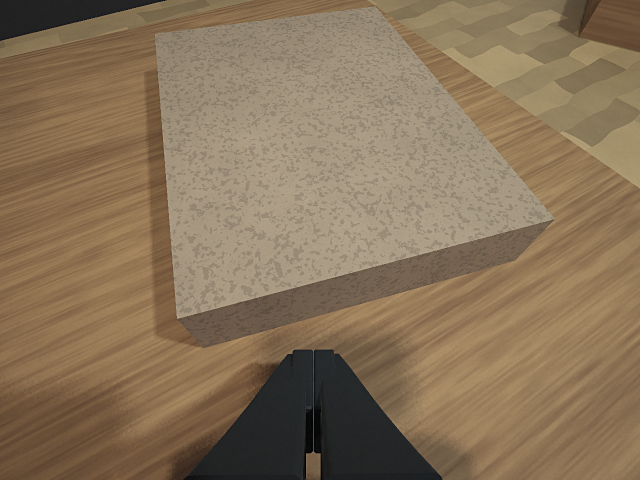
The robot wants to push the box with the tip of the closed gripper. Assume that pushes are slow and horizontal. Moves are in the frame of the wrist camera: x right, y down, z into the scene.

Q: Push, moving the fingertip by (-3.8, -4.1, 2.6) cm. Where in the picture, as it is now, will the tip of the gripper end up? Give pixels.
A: (228, 252)

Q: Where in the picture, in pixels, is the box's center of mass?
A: (312, 132)

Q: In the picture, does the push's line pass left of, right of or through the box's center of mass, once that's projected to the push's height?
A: Left of it

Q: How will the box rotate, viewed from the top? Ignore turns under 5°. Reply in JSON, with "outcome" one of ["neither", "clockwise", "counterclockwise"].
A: {"outcome": "clockwise"}

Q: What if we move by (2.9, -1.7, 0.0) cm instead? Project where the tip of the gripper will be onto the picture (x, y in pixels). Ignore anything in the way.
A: (395, 321)

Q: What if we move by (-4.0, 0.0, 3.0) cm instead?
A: (225, 344)

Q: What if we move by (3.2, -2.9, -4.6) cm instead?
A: (450, 317)

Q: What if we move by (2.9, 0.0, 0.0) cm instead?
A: (394, 369)

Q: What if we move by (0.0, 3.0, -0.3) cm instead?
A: (313, 456)

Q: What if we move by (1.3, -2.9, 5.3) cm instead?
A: (340, 274)

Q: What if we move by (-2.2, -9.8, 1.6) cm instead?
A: (259, 112)
